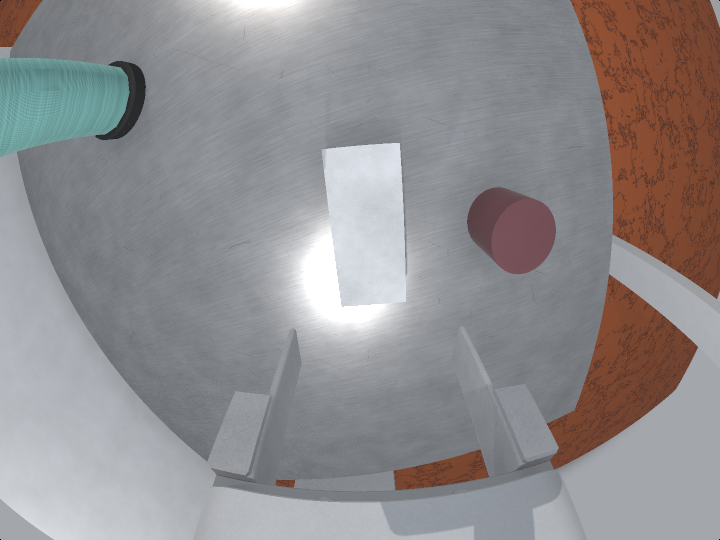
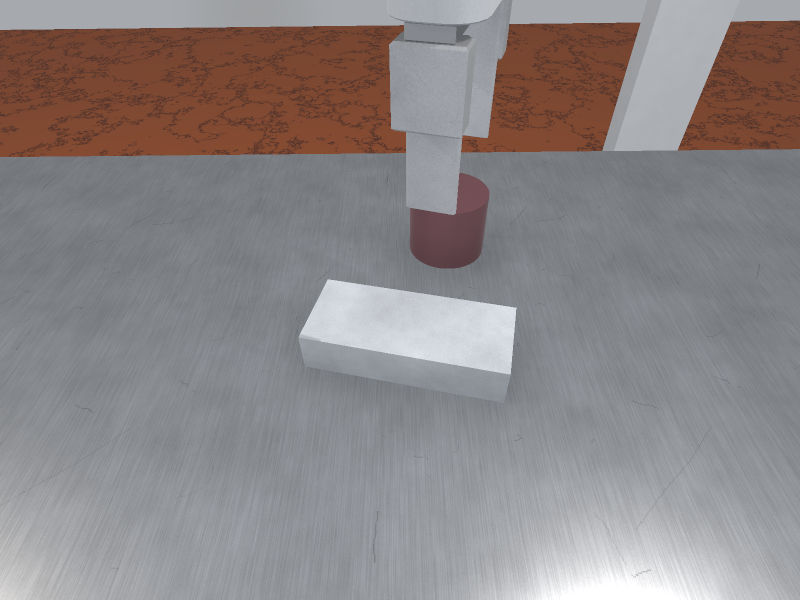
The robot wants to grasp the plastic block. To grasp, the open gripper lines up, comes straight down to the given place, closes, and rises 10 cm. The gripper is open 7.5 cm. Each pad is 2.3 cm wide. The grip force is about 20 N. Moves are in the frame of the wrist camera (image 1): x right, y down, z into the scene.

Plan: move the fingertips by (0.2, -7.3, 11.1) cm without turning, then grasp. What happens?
It's held firmly, and lifts cleanly.
